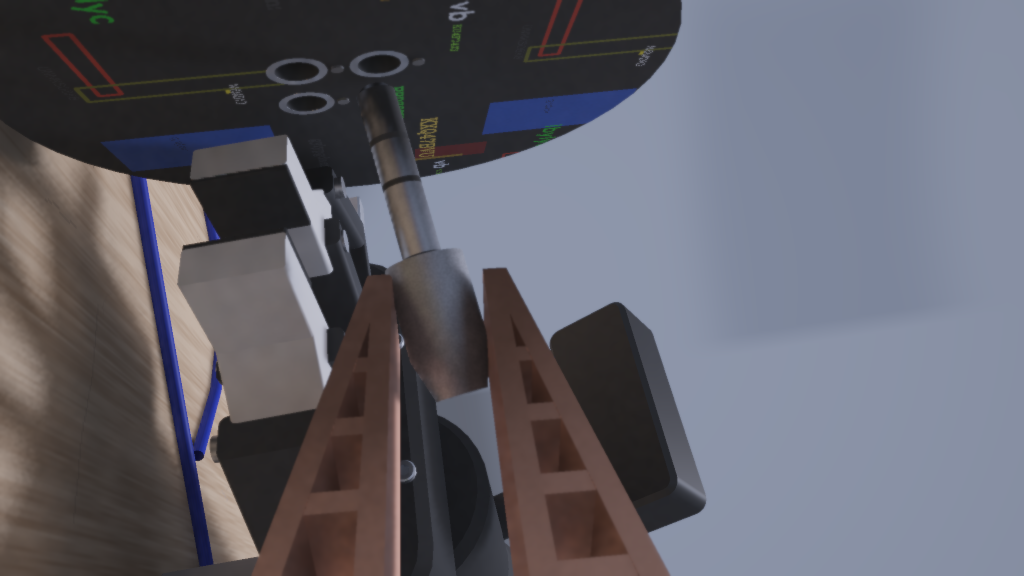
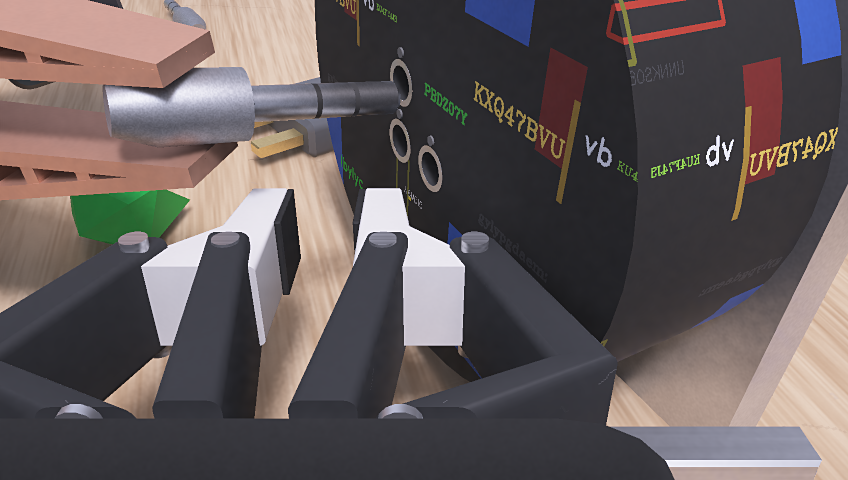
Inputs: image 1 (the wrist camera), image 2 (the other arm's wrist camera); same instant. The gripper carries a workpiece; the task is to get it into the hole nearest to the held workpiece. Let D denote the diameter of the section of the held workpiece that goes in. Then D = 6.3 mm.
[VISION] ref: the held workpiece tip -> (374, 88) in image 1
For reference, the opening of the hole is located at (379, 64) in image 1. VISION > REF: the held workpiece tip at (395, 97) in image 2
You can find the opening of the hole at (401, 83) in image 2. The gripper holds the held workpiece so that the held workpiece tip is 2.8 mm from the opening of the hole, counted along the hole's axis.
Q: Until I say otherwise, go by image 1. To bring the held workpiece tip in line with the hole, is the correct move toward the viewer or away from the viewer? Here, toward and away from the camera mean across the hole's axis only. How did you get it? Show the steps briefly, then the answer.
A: Image 1: leading end at (374, 88), hole at (379, 64)
Image 2: leading end at (395, 97), hole at (401, 83)
Let g be the gap along the axis, d the offset away from image 1's camera, and s the offset to the right in image 1
s ≈ -1.4 mm
In image 1 it looks 3.8 mm out along the axis: 0.91 g + 0.42 d = 3.8
In image 2 it looks 1.6 mm out along the axis: 0.9 g - 0.39 d - 0.18 s = 1.6
Solving: g = 2.8 mm, d = 3.0 mm
=> toward

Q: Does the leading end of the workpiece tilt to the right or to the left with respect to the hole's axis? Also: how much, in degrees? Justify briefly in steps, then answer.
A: Leading end at (374, 88)
50 mm back along its center line: (459, 383)
If it were straight, that would be at (416, 392)
The difference has a component of 43.9 px to the right
At about 6.48 px/mm, that's 43.9 / 6.48 = 6.8 mm
Its rear end leans asin(6.8 / 50) = 8° that way, so its leading end points to the left
=> left, 8°

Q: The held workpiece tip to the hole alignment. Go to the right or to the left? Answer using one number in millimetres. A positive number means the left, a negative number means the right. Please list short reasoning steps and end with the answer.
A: Leading end at (374, 88), hole at (379, 64)
Gap along the axis ≈ 2.8 mm
Pushed straight in, it lands at (371, 72)
Its miss has a component of 8.7 px to the left
Scale that way ≈ 6.21 px/mm
Offset = 8.7 / 6.21 = 1.4 mm
=> -1.4

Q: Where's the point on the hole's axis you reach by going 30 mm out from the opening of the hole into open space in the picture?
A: (404, 244)

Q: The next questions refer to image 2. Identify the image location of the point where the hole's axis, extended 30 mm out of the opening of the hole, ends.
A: (254, 110)

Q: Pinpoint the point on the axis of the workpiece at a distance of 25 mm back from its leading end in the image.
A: (271, 103)

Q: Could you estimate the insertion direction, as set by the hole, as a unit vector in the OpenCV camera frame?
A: [0.87, -0.26, 0.41]

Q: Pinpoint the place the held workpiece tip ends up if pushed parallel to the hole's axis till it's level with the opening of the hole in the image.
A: (407, 94)
